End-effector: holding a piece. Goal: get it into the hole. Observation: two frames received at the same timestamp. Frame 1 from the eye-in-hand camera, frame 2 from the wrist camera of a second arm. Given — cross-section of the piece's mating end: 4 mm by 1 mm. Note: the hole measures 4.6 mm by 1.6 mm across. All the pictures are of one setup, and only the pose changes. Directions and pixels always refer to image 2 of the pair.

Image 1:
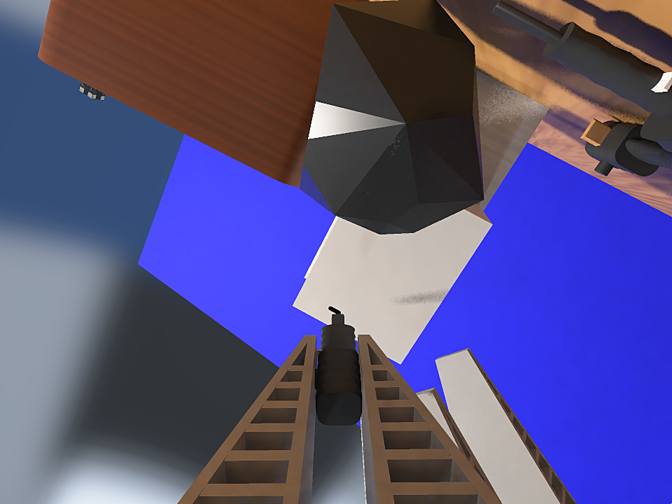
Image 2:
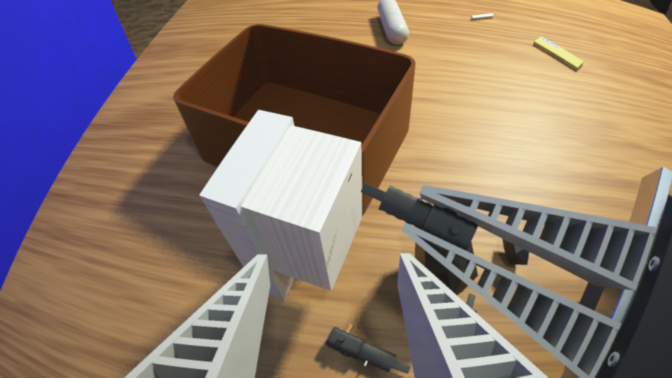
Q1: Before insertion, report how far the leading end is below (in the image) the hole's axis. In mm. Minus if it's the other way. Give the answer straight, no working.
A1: 2.2
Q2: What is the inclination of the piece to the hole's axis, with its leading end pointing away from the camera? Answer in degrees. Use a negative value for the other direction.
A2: 5
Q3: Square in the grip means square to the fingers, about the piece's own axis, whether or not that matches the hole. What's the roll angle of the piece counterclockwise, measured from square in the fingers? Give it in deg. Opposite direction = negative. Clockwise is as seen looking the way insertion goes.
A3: 0
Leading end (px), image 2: (362, 187)
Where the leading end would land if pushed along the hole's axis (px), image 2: (348, 183)

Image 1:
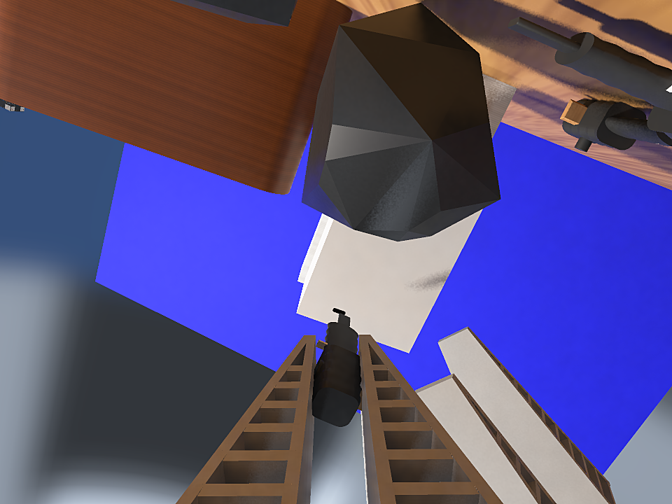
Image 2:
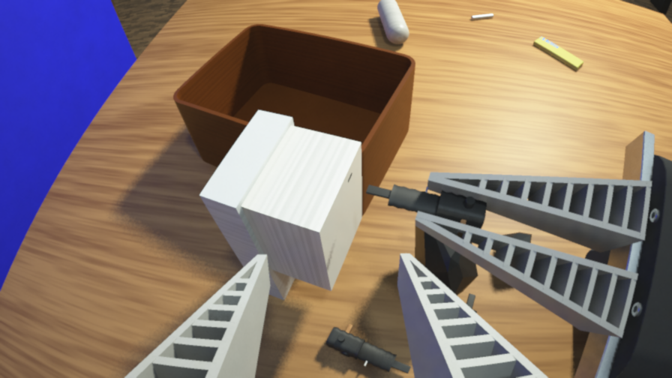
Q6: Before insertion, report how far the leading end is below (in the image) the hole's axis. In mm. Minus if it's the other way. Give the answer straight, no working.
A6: 2.4
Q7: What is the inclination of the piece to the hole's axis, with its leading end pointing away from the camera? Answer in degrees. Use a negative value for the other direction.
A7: -1
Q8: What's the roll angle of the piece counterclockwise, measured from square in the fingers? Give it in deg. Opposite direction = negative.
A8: -25
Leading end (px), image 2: (367, 189)
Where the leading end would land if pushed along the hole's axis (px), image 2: (349, 184)

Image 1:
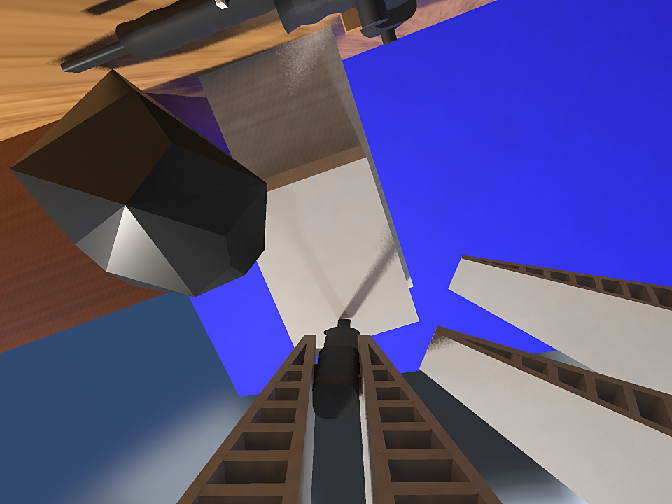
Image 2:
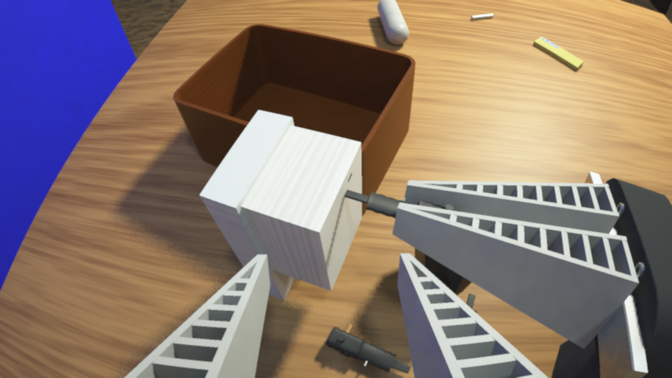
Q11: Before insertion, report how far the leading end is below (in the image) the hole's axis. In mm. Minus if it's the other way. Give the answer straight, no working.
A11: 6.0
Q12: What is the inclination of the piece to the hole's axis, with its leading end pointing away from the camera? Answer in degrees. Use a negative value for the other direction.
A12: -6
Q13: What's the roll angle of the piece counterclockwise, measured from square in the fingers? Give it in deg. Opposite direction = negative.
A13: 0
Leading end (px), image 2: (345, 193)
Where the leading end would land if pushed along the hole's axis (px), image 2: (344, 192)

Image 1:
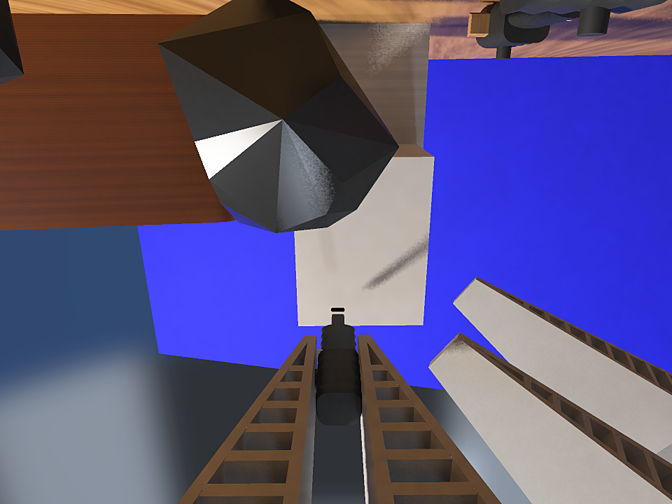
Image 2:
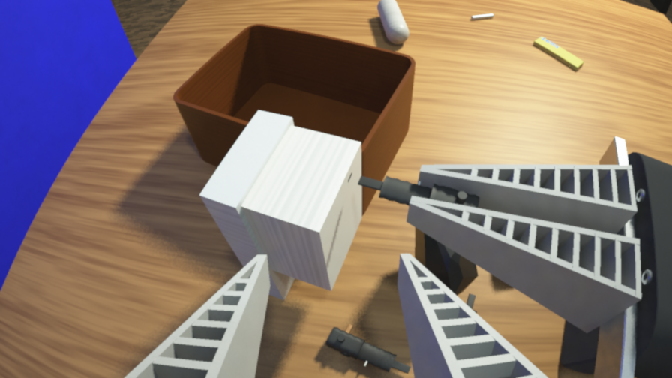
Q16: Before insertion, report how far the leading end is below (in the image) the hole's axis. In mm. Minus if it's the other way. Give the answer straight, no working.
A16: 0.0
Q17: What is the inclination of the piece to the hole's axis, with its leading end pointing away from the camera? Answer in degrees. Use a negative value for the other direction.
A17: 0
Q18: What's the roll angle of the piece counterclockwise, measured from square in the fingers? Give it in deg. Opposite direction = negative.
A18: 0
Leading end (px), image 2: (359, 180)
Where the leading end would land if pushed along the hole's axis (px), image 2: (349, 177)

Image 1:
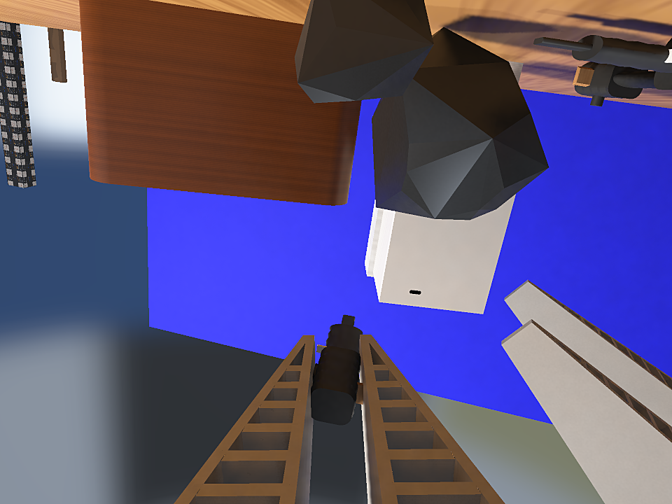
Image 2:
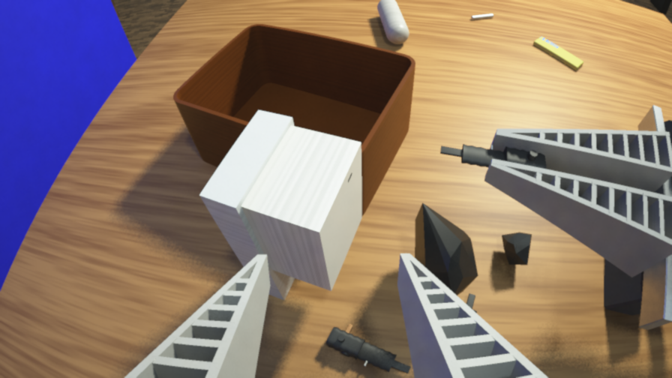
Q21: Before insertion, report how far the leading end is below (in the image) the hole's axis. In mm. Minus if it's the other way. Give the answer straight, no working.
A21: -19.7
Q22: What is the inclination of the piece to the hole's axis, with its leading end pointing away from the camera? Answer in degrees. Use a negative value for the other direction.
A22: -5
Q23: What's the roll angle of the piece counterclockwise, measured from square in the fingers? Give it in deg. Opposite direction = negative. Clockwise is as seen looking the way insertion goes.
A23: -9
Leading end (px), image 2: (440, 149)
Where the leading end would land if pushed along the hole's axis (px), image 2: (371, 132)

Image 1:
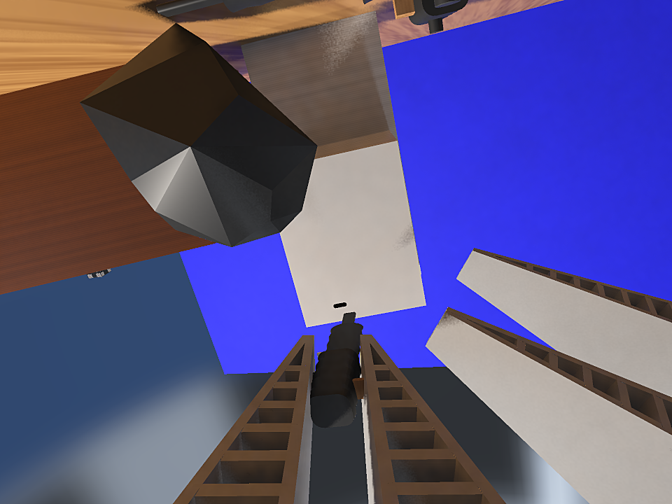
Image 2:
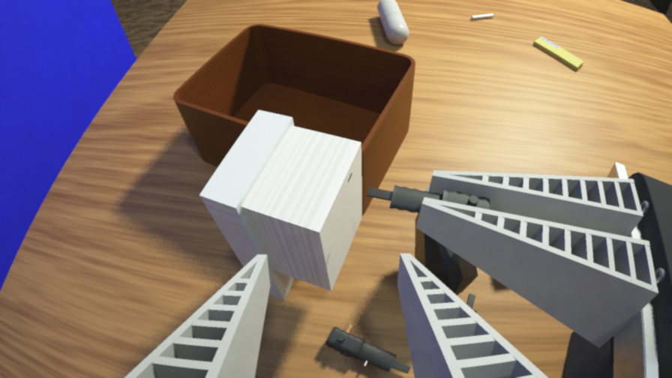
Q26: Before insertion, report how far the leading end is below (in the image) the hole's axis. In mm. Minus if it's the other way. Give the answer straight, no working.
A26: 3.2
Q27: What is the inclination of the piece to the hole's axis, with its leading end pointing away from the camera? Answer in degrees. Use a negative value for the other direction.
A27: -3
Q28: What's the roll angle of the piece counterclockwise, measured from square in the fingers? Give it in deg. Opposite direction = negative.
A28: 13
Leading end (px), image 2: (367, 191)
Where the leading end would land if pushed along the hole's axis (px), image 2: (346, 185)
